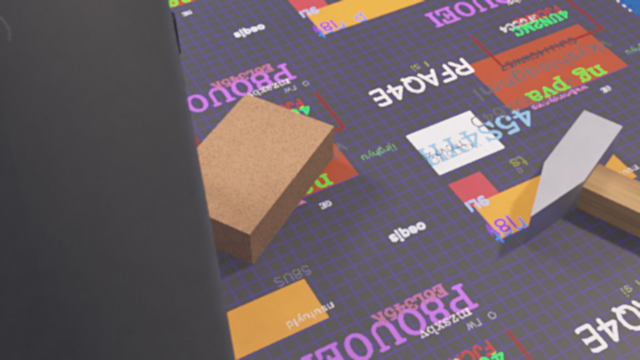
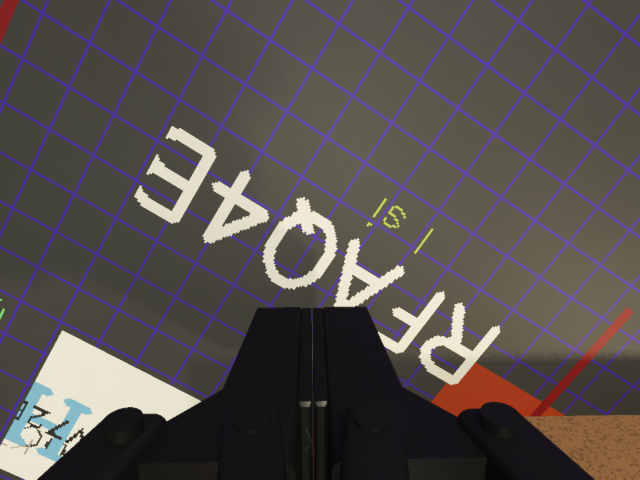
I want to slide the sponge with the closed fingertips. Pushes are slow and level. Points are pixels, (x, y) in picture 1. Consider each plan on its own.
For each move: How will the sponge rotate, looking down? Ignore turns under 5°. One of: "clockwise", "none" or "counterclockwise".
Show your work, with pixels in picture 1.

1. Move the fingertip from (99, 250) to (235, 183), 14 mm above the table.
Center of mass: (249, 174)
The line of the push goes through the center of mass.
That leaves almost no lever to turn it.
Answer: none

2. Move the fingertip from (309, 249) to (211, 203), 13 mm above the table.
Center of mass: (249, 174)
Looking along the push, its line passes 33 mm left of the center of mass.
Pushing on the left turns it clockwise.
Answer: clockwise

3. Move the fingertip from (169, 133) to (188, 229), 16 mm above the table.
Center of mass: (249, 174)
Looking along the push, its line passes 47 mm right of the center of mass.
Pushing on the right turns it counterclockwise.
Answer: counterclockwise

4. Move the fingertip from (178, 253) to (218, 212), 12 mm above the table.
Center of mass: (249, 174)
Looking along the push, its line passes 1 mm right of the center of mass.
That leaves almost no lever to turn it.
Answer: none

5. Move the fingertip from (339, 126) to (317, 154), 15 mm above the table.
Center of mass: (249, 174)
Looking along the push, its line passes 31 mm left of the center of mass.
Pushing on the left turns it clockwise.
Answer: clockwise
